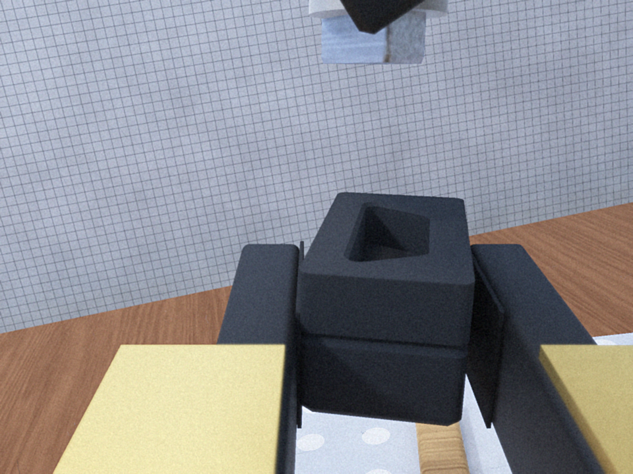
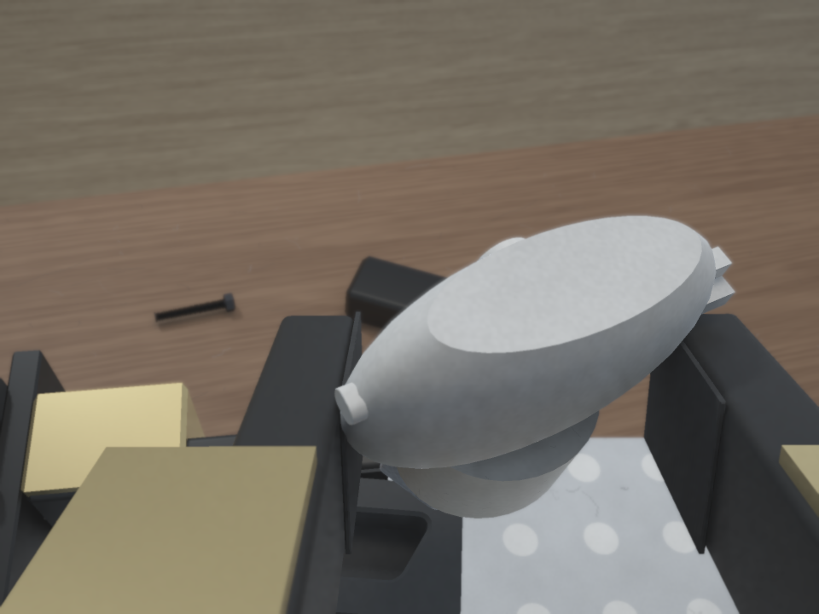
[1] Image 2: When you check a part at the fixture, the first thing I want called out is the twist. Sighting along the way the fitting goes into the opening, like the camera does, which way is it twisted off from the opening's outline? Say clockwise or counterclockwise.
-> counterclockwise
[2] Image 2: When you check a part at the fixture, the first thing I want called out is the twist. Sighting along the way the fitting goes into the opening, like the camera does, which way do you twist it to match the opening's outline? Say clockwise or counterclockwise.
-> clockwise
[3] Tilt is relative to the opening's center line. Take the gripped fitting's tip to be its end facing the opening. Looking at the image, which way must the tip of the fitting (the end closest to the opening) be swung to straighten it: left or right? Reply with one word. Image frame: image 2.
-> right
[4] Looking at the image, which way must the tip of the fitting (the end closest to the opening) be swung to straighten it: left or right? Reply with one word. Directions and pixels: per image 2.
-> right
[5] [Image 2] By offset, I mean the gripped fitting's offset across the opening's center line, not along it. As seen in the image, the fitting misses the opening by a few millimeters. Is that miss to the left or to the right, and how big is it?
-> To the right, 18.1 mm
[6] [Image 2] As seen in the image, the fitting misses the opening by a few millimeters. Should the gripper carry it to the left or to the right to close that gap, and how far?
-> To the left, 18.1 mm
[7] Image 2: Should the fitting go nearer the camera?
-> Yes
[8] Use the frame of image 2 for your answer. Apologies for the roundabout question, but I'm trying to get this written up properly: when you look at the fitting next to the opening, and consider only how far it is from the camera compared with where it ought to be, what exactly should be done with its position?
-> Move it closer to the camera
